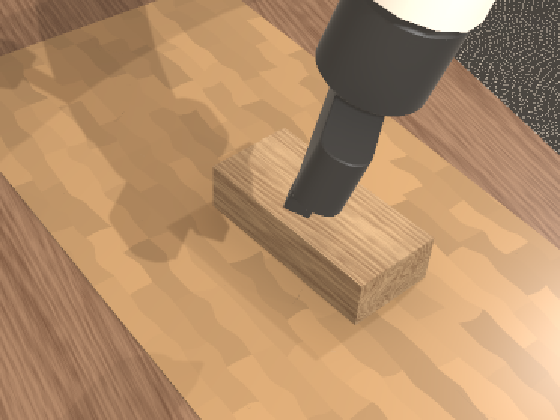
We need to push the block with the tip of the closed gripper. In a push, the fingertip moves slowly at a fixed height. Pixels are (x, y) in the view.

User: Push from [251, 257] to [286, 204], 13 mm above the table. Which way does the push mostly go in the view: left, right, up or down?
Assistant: up

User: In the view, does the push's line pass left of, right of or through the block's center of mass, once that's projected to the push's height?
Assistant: Left of it

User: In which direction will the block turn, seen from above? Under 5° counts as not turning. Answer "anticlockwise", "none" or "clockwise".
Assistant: clockwise
